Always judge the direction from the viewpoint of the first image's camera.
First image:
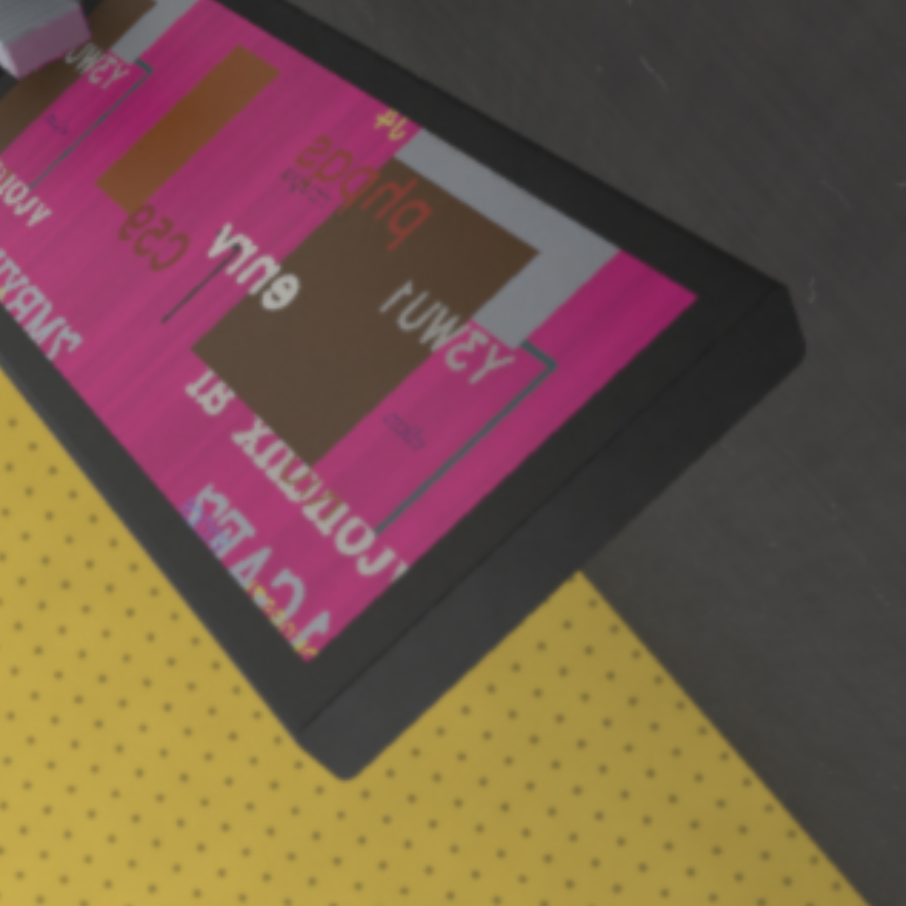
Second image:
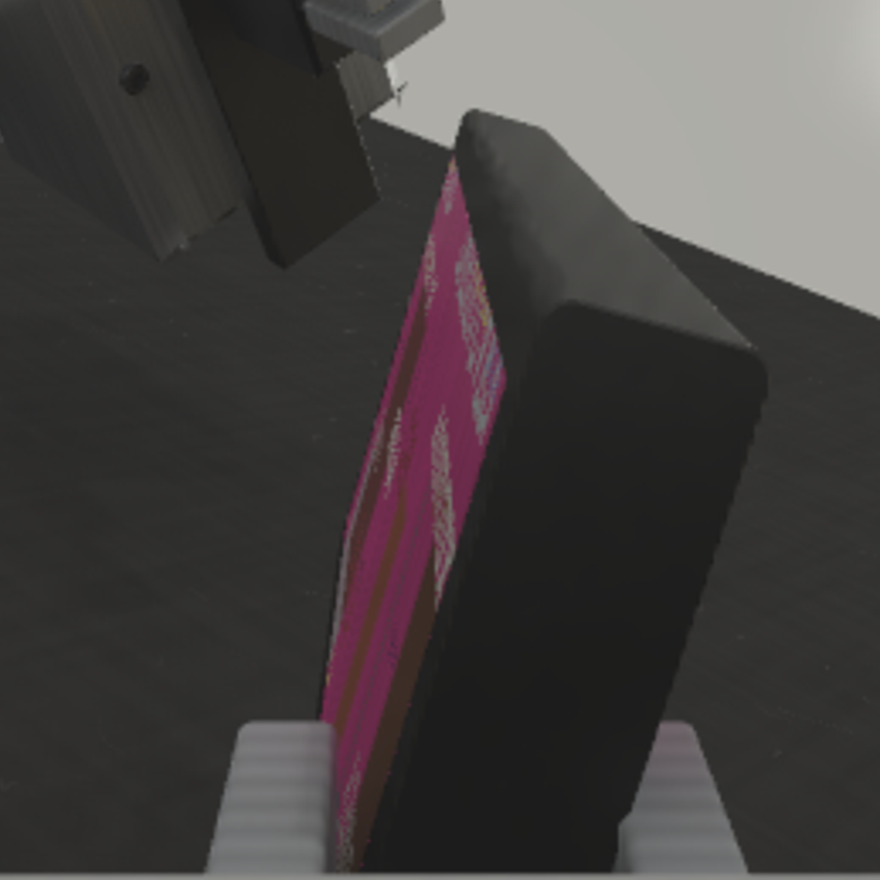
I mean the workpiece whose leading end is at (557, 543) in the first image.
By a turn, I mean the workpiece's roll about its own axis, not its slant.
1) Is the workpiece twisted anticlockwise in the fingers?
Yes
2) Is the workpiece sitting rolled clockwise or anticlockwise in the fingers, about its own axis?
Anticlockwise
